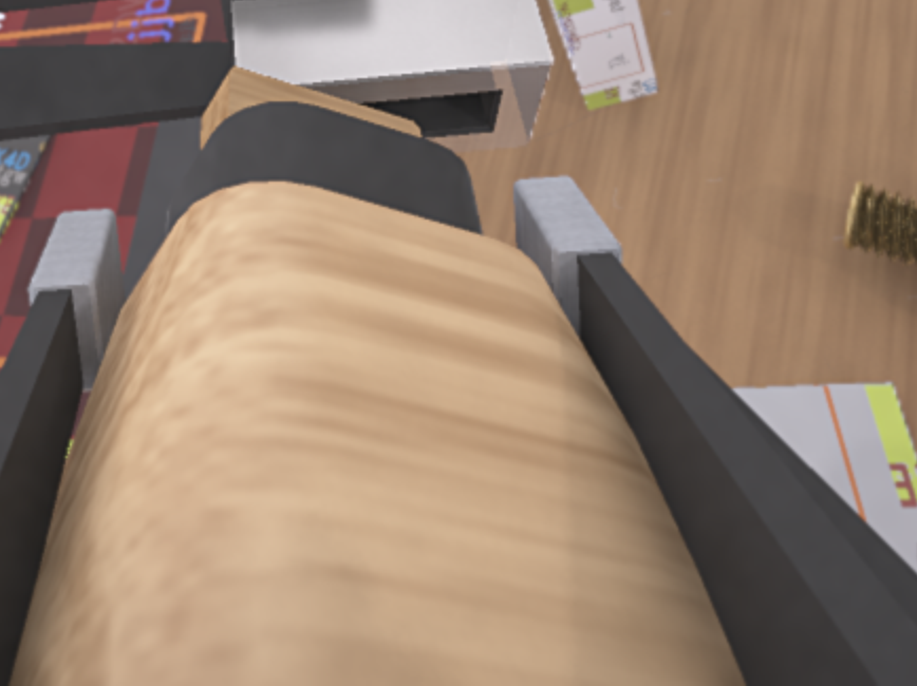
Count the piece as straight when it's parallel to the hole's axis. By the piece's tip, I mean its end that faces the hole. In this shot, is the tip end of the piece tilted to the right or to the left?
It's tilted to the right.
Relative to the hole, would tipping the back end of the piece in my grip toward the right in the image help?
Yes
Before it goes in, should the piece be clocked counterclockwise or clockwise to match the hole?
counterclockwise
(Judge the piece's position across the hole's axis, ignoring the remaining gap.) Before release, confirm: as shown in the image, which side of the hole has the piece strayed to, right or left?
Left
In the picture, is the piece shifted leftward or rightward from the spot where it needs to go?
It's shifted leftward.
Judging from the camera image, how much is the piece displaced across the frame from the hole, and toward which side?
10.1 mm toward the left
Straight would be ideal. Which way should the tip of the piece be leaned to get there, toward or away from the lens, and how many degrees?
Toward the lens, 14°
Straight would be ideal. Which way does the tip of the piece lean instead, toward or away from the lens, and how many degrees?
Away from the lens, 14°
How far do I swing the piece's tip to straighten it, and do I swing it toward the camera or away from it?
14°, toward the camera
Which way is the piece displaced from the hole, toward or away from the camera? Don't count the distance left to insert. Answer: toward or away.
toward
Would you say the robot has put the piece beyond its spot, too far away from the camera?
No
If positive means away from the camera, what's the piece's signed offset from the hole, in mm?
-9.6 mm
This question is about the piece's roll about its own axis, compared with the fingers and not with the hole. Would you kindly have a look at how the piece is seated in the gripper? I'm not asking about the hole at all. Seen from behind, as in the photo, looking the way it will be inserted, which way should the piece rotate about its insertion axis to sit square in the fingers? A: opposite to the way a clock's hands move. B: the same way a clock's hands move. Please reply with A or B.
A
